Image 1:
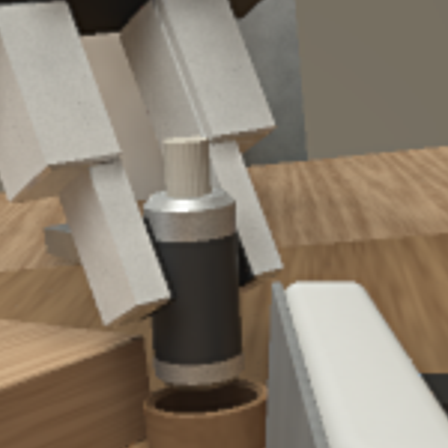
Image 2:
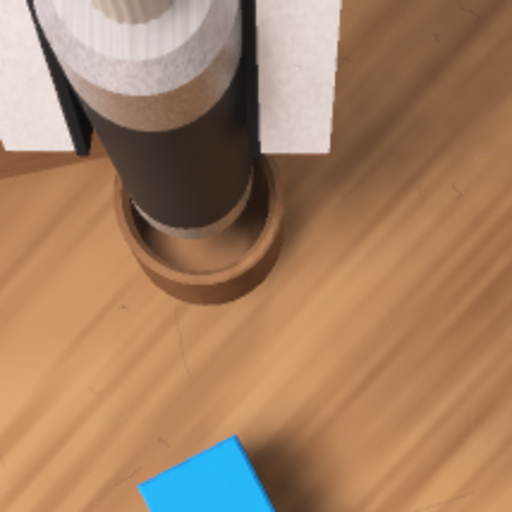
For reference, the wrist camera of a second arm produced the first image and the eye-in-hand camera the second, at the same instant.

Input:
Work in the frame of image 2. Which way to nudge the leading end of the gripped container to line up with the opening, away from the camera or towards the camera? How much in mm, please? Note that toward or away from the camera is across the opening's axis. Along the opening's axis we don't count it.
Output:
towards, 0.9 mm
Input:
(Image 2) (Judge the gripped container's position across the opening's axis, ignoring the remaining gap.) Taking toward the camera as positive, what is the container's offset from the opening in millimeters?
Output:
-0.9 mm
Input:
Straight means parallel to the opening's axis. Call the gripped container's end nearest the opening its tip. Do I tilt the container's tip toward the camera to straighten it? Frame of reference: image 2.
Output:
Yes.
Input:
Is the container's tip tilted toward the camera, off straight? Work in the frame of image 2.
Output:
No.
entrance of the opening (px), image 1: (205,395)
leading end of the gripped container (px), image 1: (199,378)
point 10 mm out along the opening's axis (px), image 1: (201,354)
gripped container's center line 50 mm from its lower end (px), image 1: (186,162)
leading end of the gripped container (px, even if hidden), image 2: (190,178)
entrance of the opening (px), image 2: (198,195)
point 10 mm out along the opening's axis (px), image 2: (190,163)
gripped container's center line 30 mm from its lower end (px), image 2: (156,57)
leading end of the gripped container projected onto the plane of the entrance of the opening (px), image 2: (194,191)
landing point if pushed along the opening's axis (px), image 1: (201,395)
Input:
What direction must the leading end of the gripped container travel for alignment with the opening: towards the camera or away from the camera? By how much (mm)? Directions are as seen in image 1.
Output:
towards, 0.2 mm
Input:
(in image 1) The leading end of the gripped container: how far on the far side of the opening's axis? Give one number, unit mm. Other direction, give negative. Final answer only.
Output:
0.2
